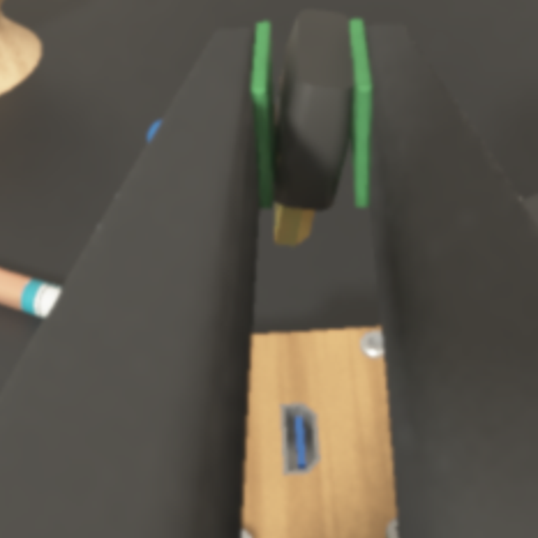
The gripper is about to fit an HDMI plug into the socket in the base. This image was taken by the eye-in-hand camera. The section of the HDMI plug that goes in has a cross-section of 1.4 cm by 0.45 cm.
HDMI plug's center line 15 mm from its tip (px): (309, 124)
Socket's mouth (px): (300, 437)
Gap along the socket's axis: 61.0 mm
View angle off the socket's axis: 33.7°
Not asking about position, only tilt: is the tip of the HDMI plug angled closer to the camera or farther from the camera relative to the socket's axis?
Farther
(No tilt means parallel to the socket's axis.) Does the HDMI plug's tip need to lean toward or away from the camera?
It needs to lean toward the camera.
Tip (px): (292, 208)
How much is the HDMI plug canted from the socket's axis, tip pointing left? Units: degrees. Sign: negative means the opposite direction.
9.9
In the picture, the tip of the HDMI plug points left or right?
left
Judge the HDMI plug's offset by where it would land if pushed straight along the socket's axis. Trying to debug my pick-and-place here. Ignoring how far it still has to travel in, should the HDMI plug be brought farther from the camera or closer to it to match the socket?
Farther
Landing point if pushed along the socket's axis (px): (302, 453)
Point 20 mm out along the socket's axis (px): (297, 374)
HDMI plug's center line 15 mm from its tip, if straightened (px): (288, 117)
